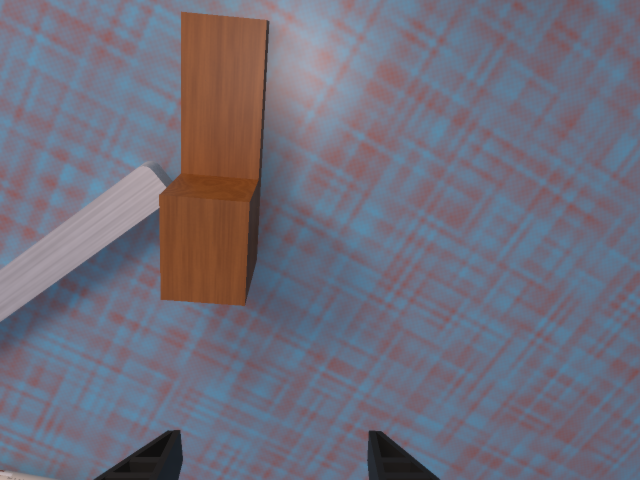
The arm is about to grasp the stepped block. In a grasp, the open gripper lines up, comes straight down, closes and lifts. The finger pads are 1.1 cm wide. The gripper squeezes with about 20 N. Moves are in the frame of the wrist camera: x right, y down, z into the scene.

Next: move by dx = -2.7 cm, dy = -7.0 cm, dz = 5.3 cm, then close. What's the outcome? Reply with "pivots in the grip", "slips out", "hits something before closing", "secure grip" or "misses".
secure grip

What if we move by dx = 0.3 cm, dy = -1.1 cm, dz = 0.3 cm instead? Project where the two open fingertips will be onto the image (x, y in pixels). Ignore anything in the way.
(193, 403) and (375, 403)

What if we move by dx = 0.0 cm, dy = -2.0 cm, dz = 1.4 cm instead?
(193, 364) and (364, 365)
